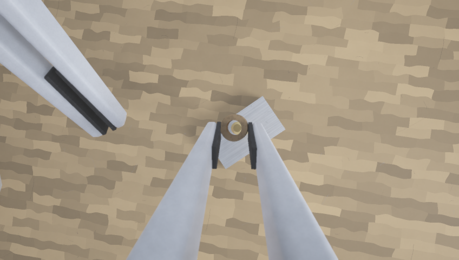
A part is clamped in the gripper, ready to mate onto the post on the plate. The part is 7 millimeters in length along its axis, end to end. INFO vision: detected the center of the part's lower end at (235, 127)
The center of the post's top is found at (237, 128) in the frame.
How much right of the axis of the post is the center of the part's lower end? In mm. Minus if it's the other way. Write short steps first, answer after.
Leading end at (235, 127), post at (237, 128)
Gap along the axis ≈ 11.6 mm
Pushed straight on, it lands at (237, 128)
Its miss has a component of 0.1 px left
Scale that way ≈ 1.49 px/mm
Offset = 0.1 / 1.49 = 0.1 mm
Final answer: -0.1
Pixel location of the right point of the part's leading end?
(248, 127)
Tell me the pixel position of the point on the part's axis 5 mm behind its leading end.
(234, 127)
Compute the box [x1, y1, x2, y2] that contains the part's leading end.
[222, 114, 248, 140]
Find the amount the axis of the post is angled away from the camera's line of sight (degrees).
6 degrees
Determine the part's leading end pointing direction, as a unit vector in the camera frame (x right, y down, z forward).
[0.15, -0.08, 0.99]
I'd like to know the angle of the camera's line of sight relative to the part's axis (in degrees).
9 degrees
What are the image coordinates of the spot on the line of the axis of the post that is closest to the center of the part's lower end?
(235, 127)
